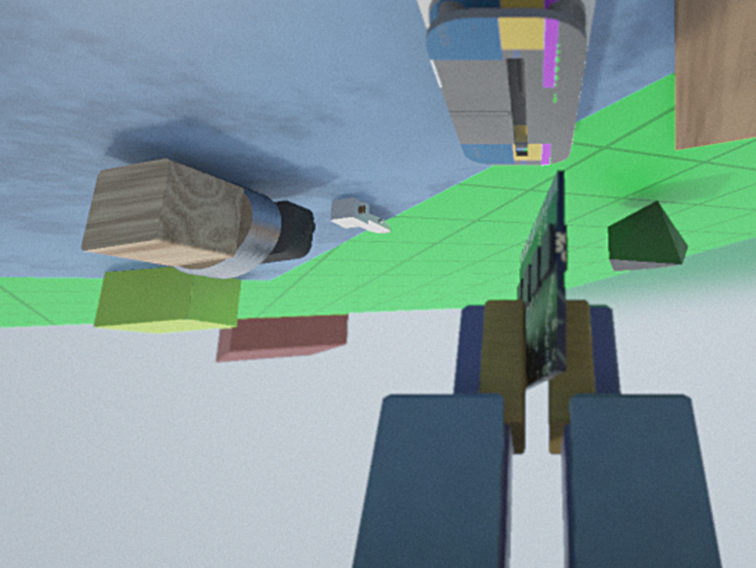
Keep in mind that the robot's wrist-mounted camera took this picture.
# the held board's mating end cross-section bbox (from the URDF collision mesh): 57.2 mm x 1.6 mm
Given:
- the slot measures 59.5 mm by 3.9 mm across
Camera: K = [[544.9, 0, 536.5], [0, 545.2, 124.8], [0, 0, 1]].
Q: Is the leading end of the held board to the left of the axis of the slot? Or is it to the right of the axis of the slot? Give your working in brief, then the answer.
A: Leading end at (538, 219), slot at (519, 117)
Gap along the axis ≈ 27.2 mm
Pushed straight in, it lands at (538, 115)
Its miss has a component of 19.0 px to the right
Scale that way ≈ 3.88 px/mm
Offset = 19.0 / 3.88 = 4.9 mm
So: right
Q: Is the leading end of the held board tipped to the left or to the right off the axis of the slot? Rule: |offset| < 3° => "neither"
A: neither
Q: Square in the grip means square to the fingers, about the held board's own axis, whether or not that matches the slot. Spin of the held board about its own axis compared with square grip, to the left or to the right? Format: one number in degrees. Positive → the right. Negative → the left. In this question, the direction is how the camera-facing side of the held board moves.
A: 9
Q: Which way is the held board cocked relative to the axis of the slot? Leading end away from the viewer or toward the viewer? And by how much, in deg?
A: away, 6°
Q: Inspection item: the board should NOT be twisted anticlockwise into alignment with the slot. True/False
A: False
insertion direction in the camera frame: [0.00, -0.92, 0.40]
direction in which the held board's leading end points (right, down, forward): [0.02, -0.87, 0.50]
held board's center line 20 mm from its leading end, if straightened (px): (538, 308)
